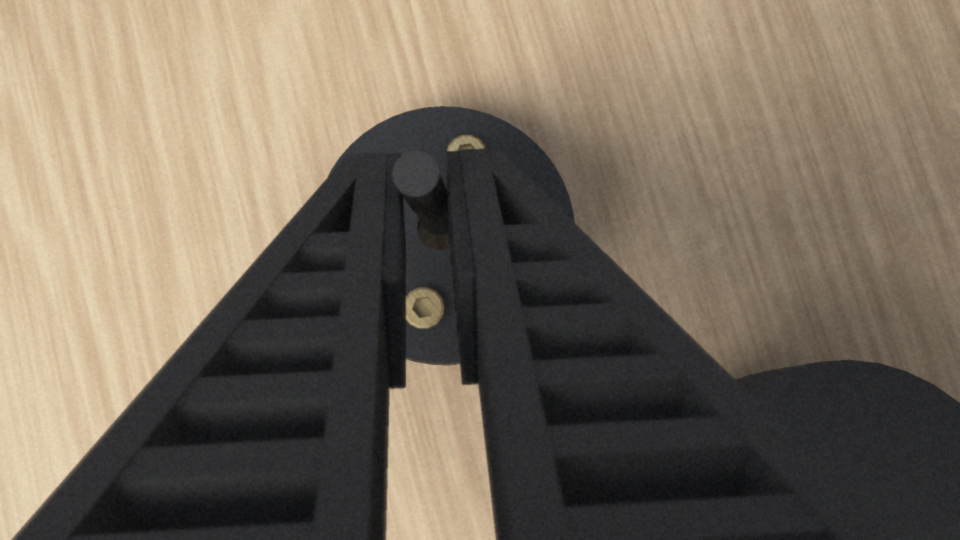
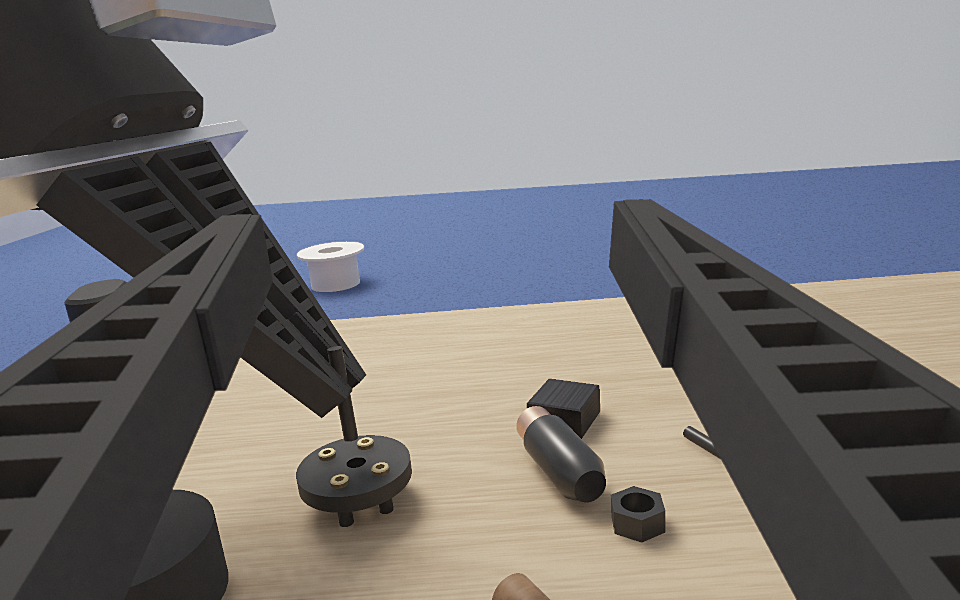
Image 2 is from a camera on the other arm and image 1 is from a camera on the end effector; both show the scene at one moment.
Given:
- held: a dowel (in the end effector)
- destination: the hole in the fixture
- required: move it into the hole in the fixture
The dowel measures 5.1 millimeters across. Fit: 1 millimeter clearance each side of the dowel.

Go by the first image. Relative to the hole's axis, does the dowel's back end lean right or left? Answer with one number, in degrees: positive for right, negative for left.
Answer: -4
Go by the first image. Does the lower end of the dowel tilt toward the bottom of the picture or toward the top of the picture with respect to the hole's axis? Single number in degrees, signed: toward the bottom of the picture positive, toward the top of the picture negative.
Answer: -4
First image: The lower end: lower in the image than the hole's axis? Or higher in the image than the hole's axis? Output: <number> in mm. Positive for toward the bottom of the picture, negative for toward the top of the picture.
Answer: 0.6
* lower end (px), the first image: (438, 218)
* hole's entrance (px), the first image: (439, 227)
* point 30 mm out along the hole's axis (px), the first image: (440, 177)
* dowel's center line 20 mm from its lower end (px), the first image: (426, 194)
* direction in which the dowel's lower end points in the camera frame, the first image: [0.03, 0.09, 1.00]
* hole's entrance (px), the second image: (356, 462)
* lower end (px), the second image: (351, 438)
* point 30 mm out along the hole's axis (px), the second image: (344, 385)
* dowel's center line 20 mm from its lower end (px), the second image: (341, 385)
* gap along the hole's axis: 9.5 mm
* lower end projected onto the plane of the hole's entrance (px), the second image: (354, 462)
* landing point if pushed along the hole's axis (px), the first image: (438, 231)
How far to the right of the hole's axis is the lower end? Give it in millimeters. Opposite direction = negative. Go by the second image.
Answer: -0.4
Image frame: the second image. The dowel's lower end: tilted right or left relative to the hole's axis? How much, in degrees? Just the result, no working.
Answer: right, 1°
